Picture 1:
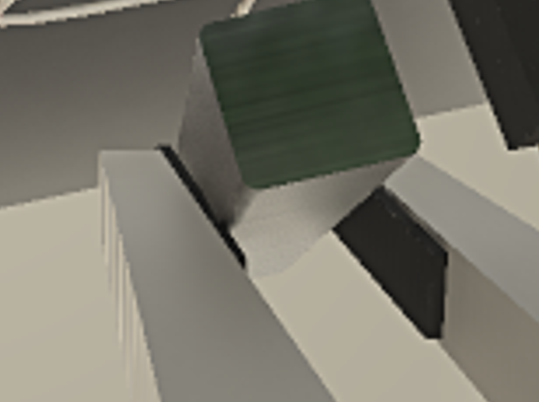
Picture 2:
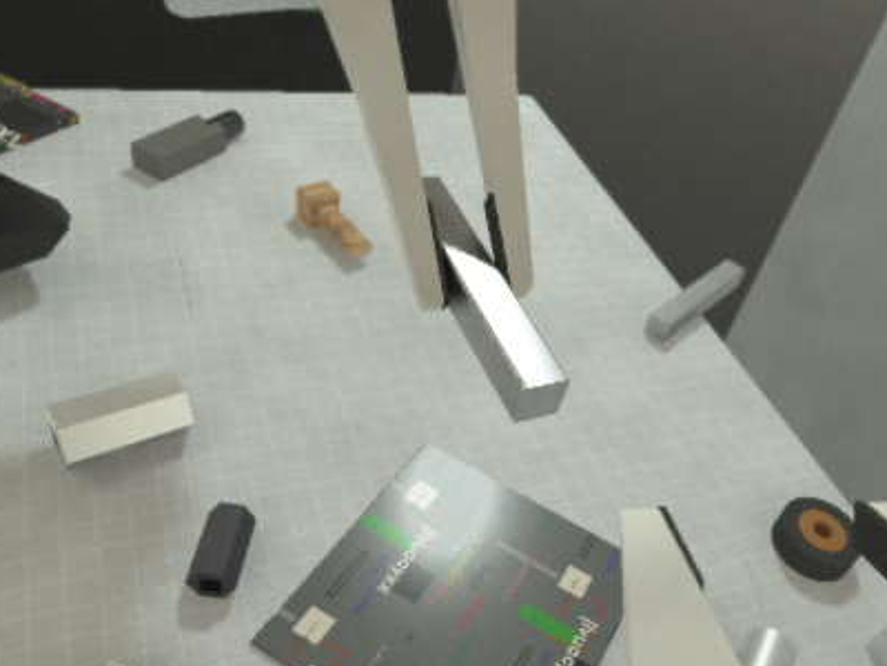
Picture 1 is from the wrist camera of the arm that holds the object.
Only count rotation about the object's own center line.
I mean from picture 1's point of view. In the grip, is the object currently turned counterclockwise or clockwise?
counterclockwise

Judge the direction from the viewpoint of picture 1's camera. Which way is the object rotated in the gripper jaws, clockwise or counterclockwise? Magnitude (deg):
counterclockwise, 10 deg

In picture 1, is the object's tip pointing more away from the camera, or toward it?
away
